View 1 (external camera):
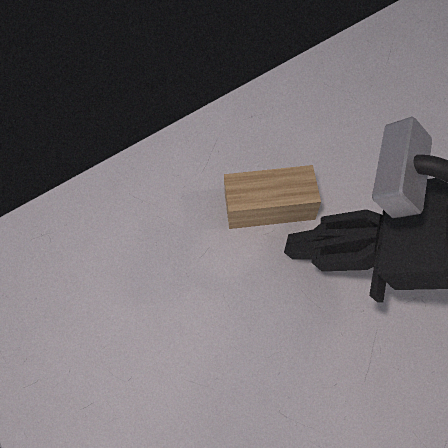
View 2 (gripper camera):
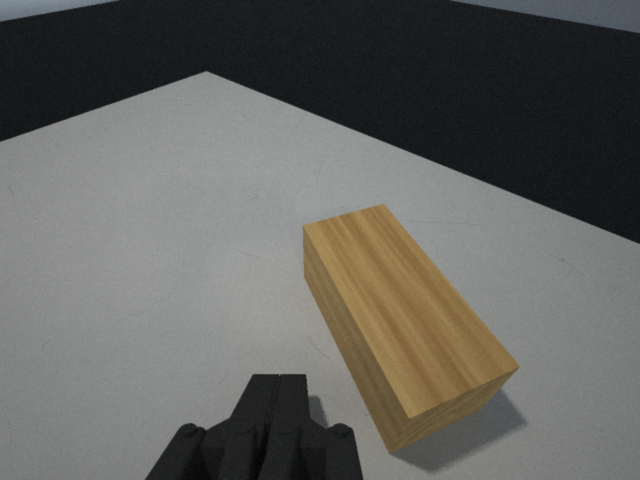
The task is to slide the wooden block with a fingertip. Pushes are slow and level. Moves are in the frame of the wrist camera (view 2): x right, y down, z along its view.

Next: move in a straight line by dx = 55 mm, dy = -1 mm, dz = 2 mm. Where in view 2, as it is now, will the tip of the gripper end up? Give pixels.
(419, 388)

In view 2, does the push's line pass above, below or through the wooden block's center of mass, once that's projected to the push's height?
Below it

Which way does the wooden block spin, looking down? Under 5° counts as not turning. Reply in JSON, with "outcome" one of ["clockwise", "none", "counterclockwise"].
{"outcome": "counterclockwise"}

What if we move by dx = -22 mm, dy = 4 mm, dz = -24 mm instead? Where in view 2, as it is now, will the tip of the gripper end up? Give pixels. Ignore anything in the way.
(201, 439)

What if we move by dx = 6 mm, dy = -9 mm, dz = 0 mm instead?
(295, 370)

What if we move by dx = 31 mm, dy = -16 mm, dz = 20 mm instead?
(353, 337)
